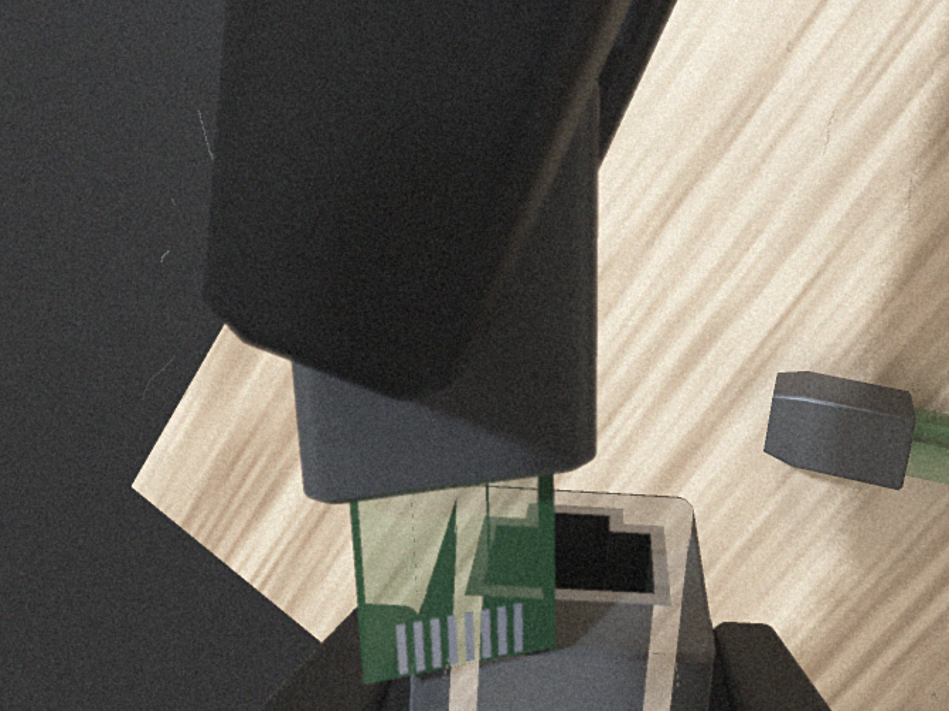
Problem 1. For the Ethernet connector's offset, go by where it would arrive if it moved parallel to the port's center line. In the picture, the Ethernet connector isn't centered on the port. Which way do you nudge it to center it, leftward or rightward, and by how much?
Rightward, 7.6 mm
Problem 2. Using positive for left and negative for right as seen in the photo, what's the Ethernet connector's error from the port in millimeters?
+7.6 mm
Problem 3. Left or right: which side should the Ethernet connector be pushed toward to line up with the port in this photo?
right
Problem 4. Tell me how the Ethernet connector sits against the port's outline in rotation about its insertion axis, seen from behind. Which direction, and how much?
Counterclockwise, 14 degrees
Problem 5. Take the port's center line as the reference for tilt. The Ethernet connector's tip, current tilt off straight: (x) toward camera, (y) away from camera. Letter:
y
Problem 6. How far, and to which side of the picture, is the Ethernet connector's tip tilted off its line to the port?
4° to the right
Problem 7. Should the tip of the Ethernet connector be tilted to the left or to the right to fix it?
The tip should be tilted to the left.
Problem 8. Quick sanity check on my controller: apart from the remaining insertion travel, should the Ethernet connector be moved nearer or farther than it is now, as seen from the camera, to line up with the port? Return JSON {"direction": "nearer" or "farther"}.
{"direction": "farther"}
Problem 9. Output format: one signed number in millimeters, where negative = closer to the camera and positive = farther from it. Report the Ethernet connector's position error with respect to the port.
-8.5
